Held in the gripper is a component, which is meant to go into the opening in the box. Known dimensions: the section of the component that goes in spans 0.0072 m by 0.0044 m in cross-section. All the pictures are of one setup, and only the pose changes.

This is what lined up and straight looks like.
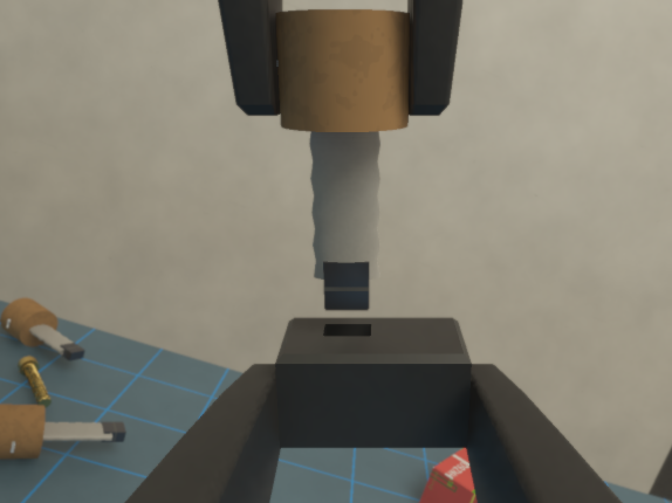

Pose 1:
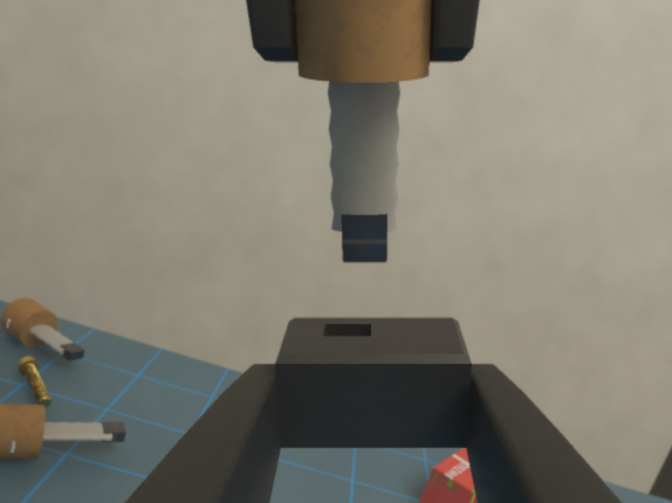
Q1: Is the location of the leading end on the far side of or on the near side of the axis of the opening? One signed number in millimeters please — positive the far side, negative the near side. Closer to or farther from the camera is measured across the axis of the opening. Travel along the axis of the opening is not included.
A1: 2.5

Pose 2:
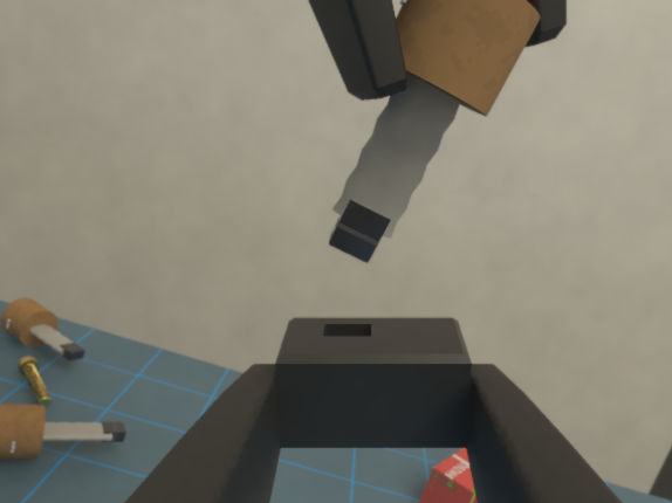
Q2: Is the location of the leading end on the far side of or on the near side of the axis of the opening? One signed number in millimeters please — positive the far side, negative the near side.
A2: 2.9

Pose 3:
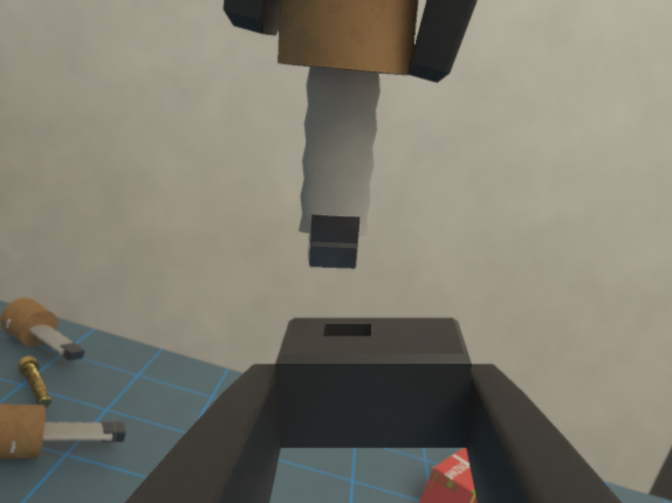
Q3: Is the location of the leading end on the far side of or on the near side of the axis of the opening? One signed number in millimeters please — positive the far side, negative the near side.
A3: -2.9

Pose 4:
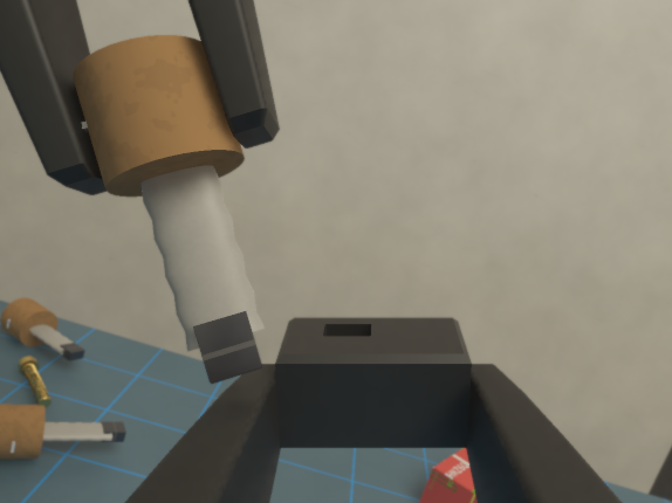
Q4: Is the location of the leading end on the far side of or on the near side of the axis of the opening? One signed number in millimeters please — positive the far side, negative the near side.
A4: -17.2

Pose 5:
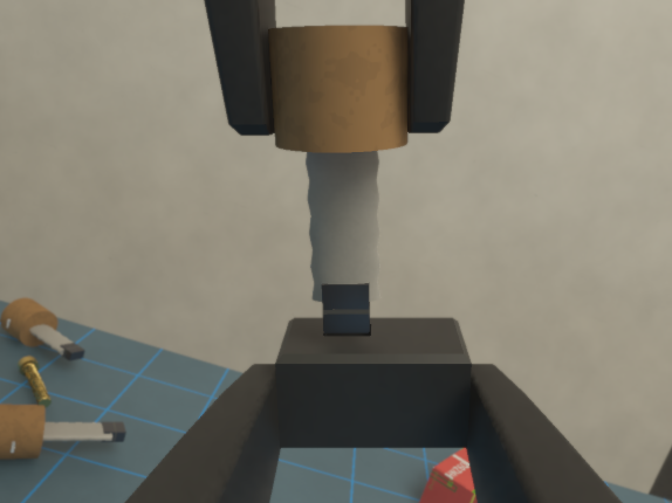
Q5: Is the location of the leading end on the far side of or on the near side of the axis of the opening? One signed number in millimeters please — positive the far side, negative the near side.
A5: -4.3

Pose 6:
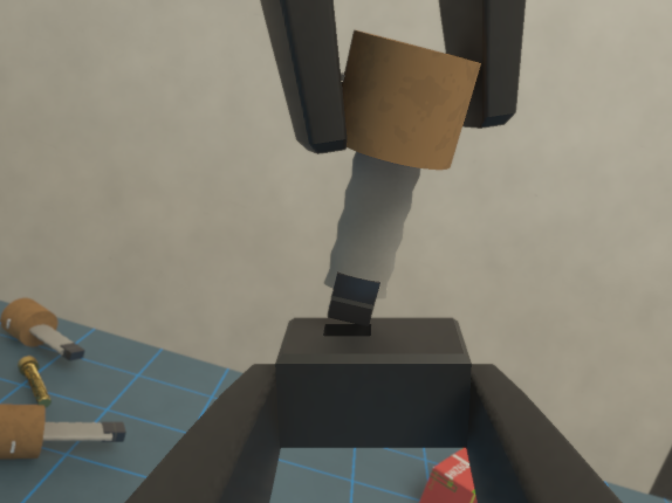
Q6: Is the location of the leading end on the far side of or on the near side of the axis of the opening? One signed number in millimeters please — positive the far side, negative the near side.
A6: 2.4

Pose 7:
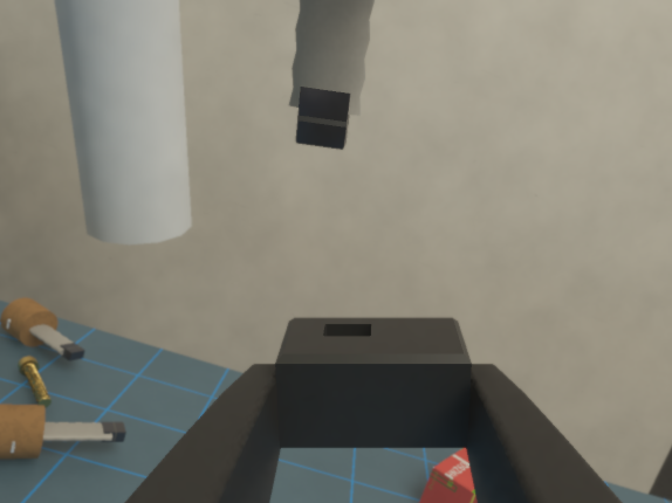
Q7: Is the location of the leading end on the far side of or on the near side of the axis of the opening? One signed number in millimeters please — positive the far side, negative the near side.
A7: -0.1
